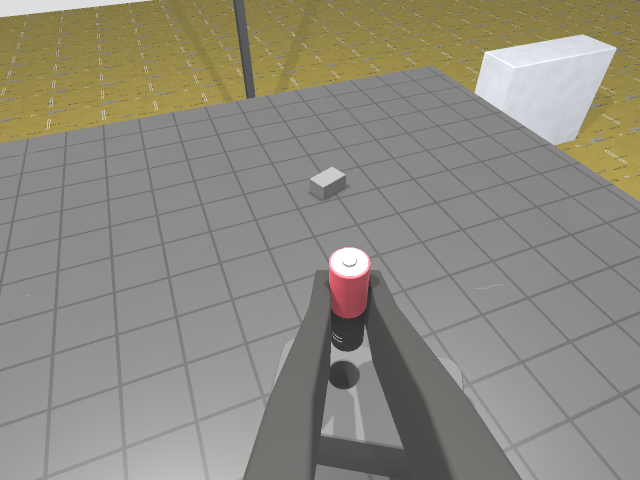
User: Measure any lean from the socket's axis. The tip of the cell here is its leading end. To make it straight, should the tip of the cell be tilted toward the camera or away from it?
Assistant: The tip should be tilted 3° toward the camera.

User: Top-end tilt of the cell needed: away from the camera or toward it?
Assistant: The top end needs tilting 3° away from the camera.

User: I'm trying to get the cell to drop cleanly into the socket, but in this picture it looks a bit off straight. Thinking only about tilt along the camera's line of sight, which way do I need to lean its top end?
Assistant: Away from the camera
